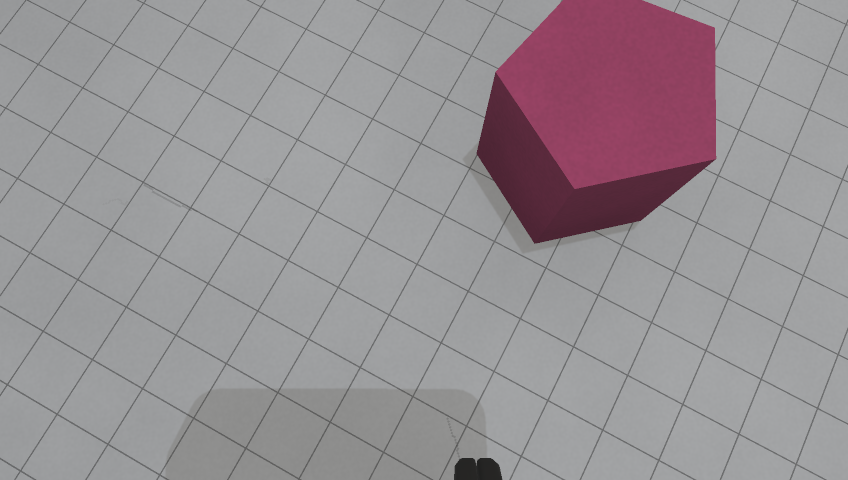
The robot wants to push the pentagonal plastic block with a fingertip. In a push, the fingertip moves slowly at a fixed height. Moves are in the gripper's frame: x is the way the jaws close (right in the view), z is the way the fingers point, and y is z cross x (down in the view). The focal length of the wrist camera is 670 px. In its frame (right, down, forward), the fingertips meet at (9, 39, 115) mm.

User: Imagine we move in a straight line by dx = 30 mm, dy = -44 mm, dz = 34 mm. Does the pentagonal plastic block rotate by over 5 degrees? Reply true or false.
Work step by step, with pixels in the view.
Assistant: The push goes from (475, 469) to (626, 163).
In the view, it goes mostly up.
The center of mass is at (588, 128). Projected to the push's height, it's at (582, 139).
The push's line passes right of the center of mass.
Pushing up, right of the center of mass, turns it counterclockwise.
Answer: true
